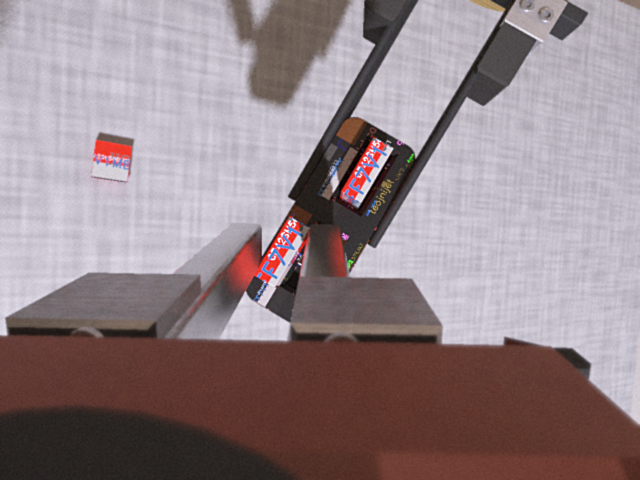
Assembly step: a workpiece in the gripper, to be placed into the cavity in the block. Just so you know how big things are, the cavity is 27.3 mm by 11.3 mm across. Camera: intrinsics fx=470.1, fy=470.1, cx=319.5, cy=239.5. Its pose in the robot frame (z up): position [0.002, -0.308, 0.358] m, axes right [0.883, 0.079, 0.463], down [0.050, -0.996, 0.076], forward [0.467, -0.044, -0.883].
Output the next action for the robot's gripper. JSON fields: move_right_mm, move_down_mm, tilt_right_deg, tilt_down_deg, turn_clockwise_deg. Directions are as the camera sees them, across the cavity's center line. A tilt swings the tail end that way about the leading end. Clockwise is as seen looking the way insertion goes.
{"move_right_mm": 11.4, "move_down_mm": 2.7, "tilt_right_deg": -2, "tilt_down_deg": 2, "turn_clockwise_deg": 0}
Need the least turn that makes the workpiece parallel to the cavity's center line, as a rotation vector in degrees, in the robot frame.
[2, -2, 1]
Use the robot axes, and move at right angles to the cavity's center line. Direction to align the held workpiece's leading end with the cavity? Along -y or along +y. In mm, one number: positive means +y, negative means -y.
-2
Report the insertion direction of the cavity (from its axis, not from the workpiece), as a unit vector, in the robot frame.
[0.48, -0.10, -0.87]
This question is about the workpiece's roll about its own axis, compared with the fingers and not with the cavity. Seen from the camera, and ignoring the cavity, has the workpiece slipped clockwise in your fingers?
Yes
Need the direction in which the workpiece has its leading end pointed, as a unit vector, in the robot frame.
[0.45, -0.14, -0.88]
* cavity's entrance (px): [313, 261]
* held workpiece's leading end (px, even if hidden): [285, 255]
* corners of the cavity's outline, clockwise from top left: [318, 226], [342, 240], [308, 297], [284, 283]
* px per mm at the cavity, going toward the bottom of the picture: 2.4
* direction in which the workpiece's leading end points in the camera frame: [-0.02, 0.09, 1.00]
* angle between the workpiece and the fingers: 17.0°
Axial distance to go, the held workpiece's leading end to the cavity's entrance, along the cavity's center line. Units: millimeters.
Can't tell exactly when looking along the axis: roughly 0 to 12 mm. A side view would help.
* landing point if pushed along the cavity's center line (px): [285, 255]
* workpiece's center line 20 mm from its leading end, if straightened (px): [280, 253]
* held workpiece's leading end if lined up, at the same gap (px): [313, 261]
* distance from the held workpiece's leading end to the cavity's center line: 12 mm
